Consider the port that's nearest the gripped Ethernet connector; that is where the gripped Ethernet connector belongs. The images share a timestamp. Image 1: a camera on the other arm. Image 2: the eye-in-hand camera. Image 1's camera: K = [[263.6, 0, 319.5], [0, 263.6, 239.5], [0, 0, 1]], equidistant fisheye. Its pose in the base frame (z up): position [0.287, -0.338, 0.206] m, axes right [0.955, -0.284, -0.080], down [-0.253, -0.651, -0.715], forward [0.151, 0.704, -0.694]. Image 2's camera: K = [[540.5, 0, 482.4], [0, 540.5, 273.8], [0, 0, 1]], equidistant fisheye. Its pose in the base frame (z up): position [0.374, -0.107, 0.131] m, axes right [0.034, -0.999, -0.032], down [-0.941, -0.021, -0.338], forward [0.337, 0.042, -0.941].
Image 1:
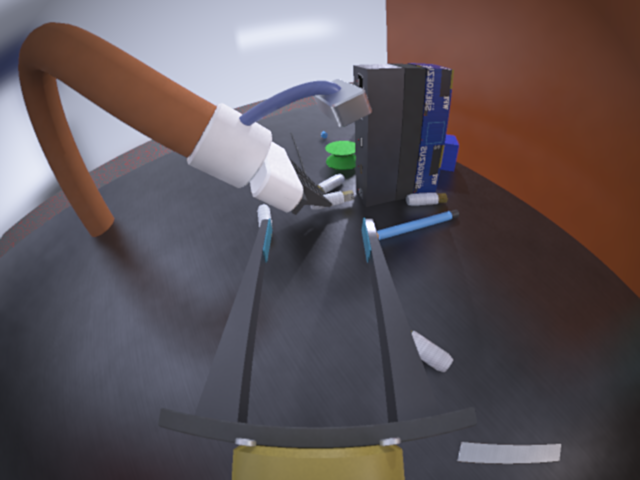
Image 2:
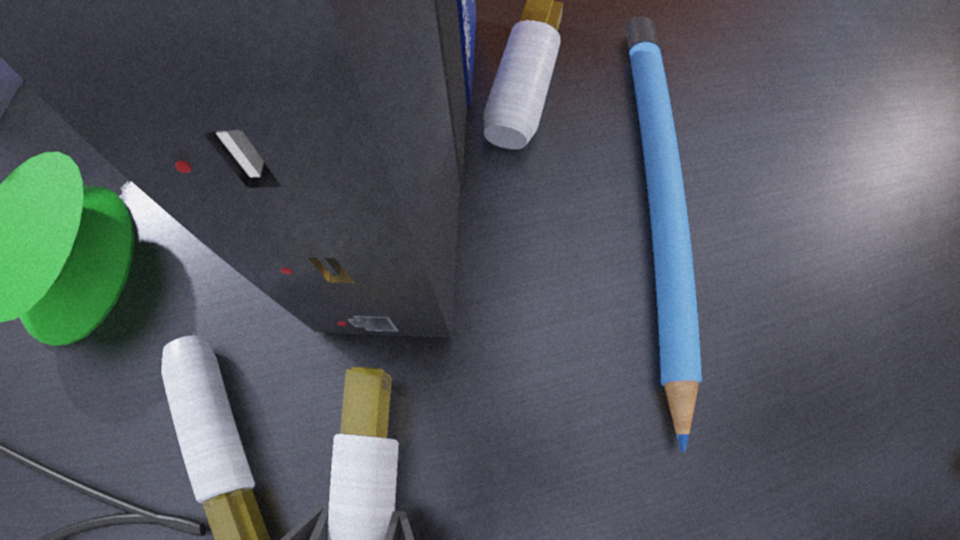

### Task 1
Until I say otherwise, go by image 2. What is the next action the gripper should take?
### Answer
It's lined up and straight, so slide it straight in.
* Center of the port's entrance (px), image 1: (361, 193)
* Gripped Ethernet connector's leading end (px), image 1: (353, 194)
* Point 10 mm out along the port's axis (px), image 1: (354, 194)
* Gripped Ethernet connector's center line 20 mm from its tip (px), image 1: (338, 198)
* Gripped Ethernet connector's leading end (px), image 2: (372, 371)
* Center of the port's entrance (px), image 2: (376, 324)
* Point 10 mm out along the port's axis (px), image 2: (373, 366)
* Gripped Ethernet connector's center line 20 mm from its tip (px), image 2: (365, 459)
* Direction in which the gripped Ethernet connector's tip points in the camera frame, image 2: [0.04, -0.94, 0.34]
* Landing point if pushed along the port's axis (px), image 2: (376, 324)
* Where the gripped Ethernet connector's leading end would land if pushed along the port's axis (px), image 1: (361, 193)
